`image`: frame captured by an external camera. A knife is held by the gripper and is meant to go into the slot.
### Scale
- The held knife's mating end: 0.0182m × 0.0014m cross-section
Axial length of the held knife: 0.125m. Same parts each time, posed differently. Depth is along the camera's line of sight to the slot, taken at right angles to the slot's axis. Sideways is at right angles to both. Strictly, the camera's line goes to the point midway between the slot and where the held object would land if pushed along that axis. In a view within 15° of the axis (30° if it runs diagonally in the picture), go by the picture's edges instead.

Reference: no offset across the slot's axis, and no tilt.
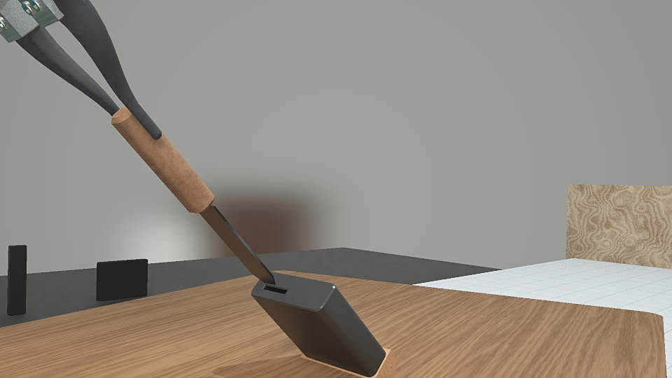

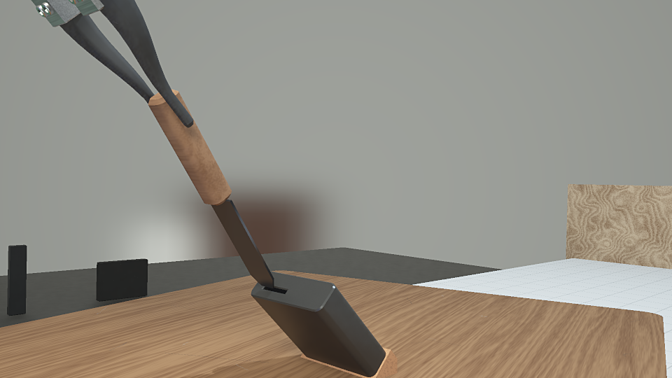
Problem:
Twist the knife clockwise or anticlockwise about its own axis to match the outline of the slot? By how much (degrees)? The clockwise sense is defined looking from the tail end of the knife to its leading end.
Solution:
Clockwise, 2°
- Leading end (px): [267, 286]
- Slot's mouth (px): [274, 289]
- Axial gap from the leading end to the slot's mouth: 1.4 mm

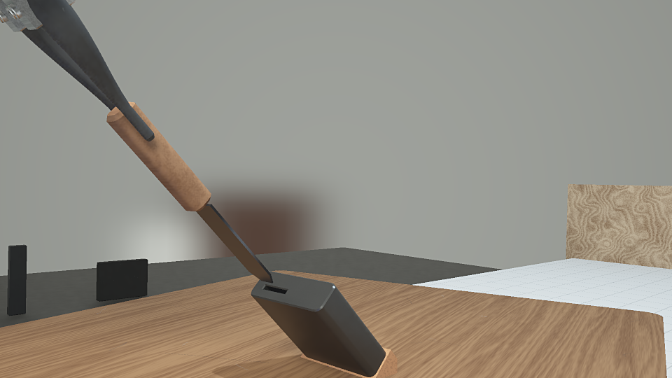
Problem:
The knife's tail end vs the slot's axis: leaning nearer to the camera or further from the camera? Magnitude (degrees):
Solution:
0°
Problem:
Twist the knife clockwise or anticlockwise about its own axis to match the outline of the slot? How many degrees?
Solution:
0°
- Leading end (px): [267, 281]
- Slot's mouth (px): [274, 289]
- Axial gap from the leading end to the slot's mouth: 7.3 mm

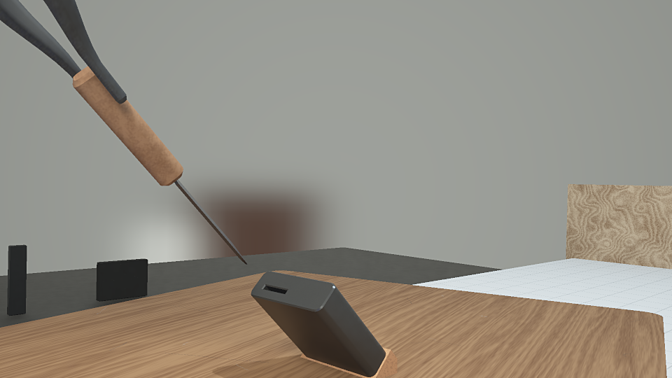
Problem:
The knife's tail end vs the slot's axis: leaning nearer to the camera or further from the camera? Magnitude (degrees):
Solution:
Nearer, 3°
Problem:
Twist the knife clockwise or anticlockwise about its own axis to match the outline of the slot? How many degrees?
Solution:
Anticlockwise, 26°
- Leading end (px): [244, 260]
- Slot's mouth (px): [274, 289]
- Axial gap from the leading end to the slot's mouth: 29.4 mm

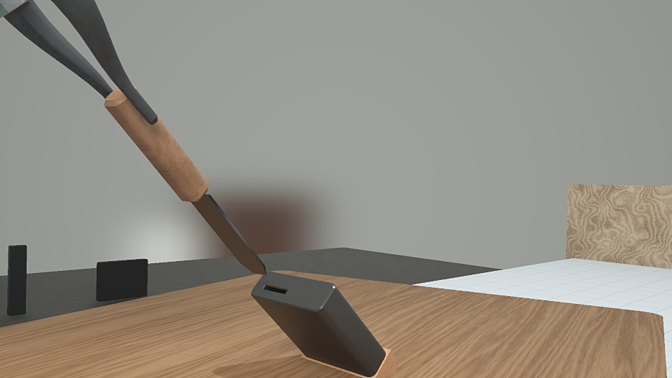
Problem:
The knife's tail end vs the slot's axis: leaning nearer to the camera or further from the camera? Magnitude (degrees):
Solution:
Nearer, 5°
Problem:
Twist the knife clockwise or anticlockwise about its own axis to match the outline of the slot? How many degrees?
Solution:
Clockwise, 3°
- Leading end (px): [259, 273]
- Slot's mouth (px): [274, 289]
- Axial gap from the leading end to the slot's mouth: 16.0 mm

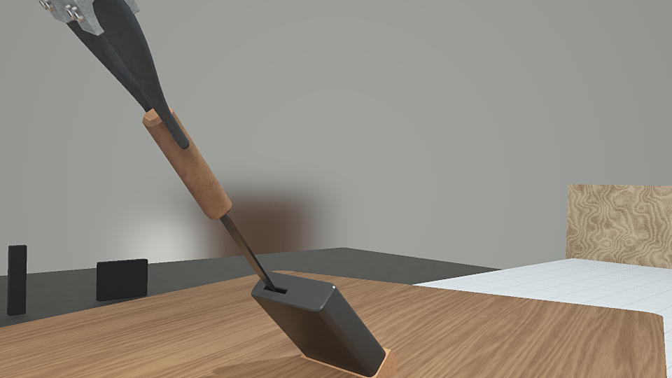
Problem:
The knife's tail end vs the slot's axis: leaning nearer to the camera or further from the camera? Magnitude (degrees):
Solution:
Nearer, 8°
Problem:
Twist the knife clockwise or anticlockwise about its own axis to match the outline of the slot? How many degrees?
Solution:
Anticlockwise, 17°
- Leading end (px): [270, 288]
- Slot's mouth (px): [274, 289]
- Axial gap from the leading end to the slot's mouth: 1.6 mm

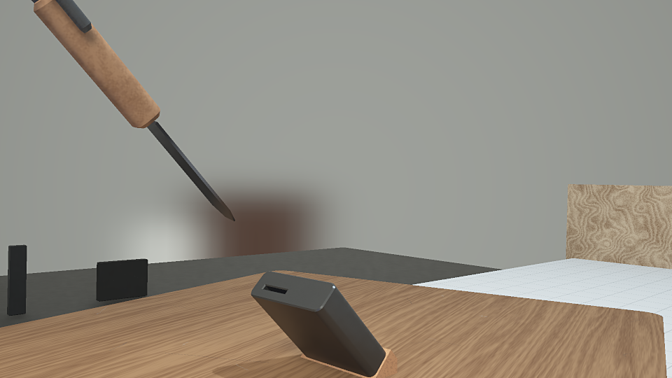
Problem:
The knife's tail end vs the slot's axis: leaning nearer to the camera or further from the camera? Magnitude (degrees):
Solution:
0°
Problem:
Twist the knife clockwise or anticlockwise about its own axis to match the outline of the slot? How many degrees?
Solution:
Anticlockwise, 13°
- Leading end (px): [230, 218]
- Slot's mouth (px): [274, 289]
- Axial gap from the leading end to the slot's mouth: 60.4 mm

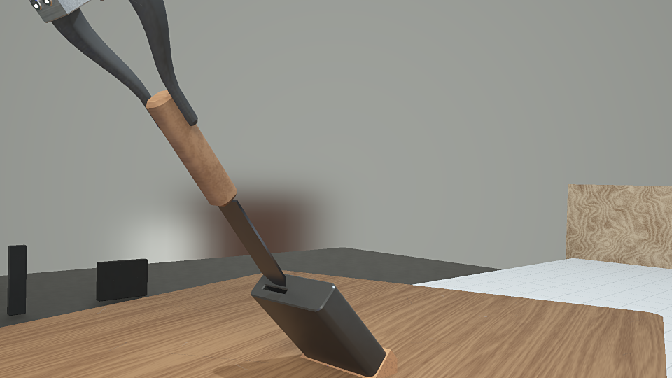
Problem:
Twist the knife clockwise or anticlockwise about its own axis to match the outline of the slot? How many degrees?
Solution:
Clockwise, 1°
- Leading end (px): [280, 285]
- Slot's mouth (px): [274, 289]
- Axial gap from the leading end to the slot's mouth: 2.7 mm
